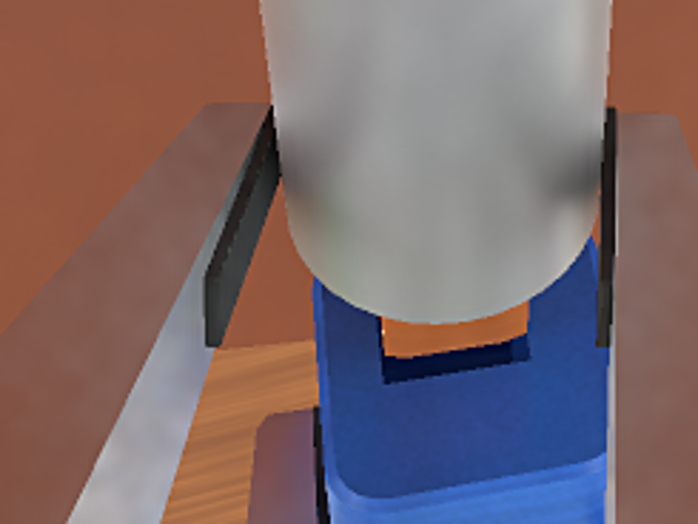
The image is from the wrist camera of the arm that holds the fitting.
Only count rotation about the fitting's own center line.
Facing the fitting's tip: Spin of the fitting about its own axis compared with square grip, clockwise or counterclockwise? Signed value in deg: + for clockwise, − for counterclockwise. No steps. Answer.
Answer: 11
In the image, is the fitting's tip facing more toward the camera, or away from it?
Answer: away
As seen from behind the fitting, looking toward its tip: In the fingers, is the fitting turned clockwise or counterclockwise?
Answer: counterclockwise
